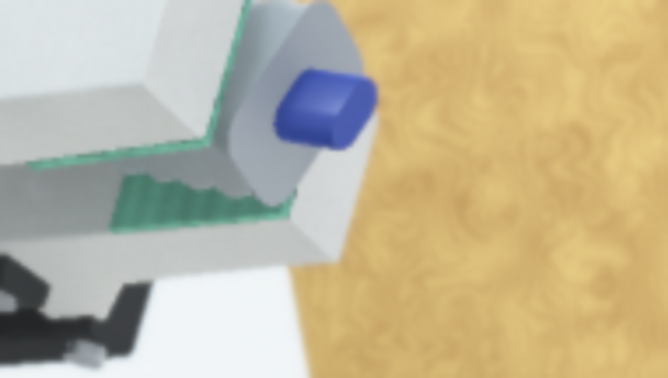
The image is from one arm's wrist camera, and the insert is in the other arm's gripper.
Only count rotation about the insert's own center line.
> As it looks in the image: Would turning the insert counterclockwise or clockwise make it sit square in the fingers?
counterclockwise
